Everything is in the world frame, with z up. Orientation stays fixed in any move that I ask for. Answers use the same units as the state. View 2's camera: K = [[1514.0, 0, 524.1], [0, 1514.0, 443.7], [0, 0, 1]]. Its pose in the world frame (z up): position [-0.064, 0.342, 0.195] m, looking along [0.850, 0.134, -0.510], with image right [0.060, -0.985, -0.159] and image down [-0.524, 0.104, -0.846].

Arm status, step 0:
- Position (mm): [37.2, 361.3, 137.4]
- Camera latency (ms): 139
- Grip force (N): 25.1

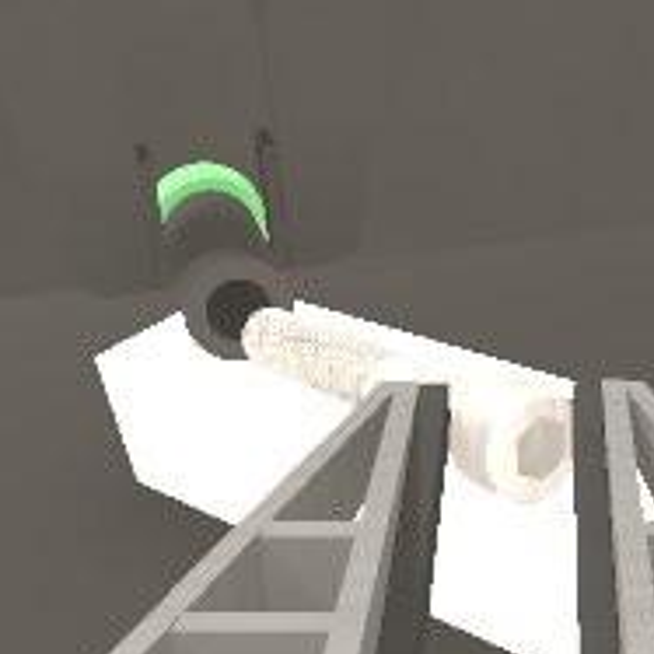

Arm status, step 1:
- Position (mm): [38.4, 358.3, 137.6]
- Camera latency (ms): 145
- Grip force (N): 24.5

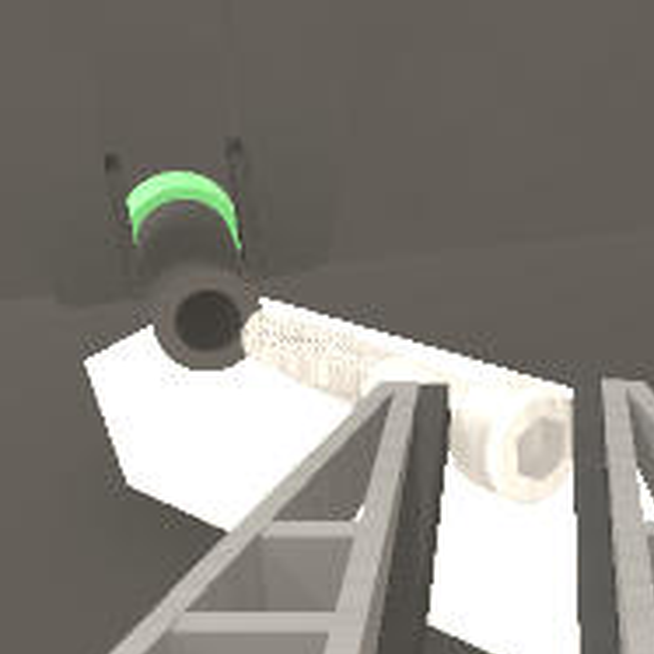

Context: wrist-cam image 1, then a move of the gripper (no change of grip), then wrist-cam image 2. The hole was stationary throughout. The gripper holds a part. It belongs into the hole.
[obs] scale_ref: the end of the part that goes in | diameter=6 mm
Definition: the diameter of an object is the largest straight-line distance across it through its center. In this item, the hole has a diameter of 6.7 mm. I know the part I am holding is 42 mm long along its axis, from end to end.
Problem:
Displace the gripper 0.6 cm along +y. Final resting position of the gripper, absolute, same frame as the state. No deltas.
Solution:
[38.4, 364.3, 137.6]

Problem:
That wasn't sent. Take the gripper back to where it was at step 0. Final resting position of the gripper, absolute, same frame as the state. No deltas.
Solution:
[37.2, 361.3, 137.4]
